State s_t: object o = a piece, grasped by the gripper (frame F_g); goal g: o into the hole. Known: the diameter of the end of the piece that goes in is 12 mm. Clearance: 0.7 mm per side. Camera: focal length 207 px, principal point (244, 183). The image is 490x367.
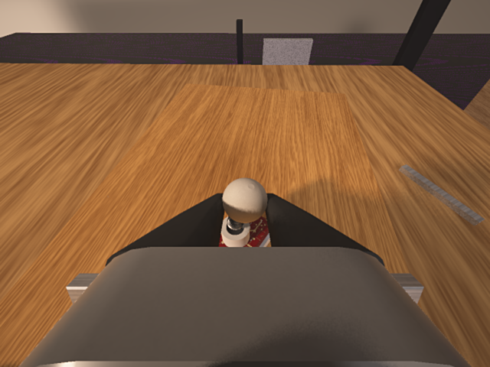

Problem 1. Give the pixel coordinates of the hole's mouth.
(235, 226)
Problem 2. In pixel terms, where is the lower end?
(234, 222)
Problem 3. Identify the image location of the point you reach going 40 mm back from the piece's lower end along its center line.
(250, 187)
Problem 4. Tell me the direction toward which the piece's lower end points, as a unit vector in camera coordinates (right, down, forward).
[-0.25, 0.63, 0.73]
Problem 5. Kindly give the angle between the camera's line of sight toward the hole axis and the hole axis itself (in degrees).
31°
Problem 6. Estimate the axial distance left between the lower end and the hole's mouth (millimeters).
5.8 mm
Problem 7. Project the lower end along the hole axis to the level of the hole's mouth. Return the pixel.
(235, 226)
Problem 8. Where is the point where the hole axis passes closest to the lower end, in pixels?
(234, 222)
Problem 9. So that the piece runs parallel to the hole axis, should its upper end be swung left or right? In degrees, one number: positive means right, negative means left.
-15
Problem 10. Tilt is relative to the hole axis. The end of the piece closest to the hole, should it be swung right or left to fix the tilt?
It should be swung right.
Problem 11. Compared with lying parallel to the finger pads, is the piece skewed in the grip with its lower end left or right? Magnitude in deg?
left, 15°
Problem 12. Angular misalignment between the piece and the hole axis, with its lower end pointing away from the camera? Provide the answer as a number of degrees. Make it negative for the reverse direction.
+3
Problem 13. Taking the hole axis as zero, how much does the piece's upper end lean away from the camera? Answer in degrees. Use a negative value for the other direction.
-3
